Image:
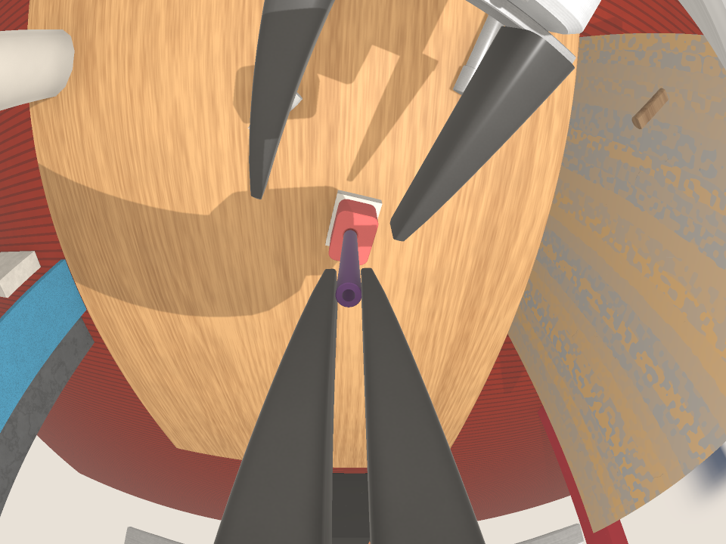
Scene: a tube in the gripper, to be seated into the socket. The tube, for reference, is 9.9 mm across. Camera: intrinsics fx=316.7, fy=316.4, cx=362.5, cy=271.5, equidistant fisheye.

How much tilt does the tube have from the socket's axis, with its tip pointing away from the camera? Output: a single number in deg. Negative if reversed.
15.1
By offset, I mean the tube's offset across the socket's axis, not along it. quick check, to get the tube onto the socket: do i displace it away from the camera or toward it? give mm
away from the camera, 4.6 mm
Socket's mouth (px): (350, 235)
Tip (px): (350, 236)
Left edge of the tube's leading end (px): (343, 236)
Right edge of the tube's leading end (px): (356, 236)
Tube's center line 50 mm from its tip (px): (349, 252)
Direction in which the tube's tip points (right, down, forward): [-0.03, -0.29, 0.96]
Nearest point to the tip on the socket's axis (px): (350, 242)
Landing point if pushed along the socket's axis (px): (350, 229)
